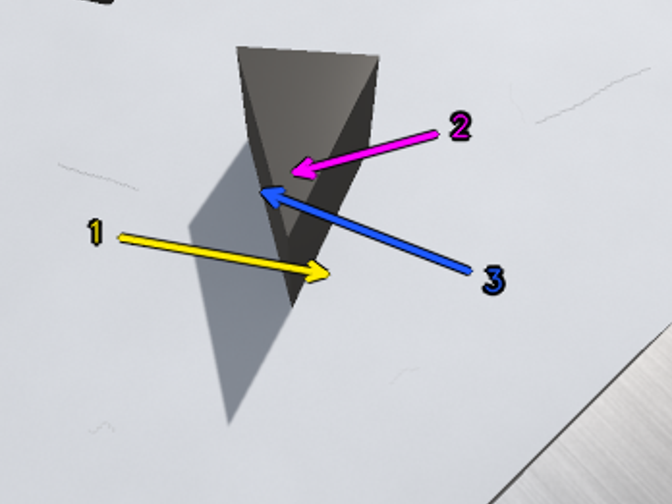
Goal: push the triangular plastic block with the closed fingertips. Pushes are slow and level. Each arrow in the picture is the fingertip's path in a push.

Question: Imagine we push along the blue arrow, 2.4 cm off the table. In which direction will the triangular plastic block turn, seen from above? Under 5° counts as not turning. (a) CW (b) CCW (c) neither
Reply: a
